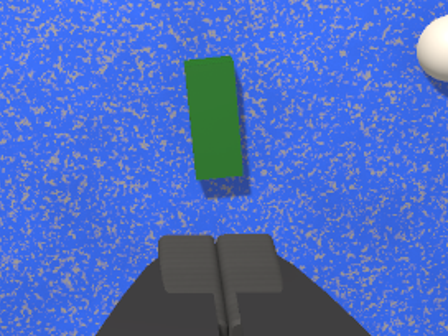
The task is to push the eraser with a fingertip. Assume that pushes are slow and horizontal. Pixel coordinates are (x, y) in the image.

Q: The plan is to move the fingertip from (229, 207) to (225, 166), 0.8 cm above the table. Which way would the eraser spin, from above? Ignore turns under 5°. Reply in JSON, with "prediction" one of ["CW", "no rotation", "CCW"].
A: {"prediction": "no rotation"}
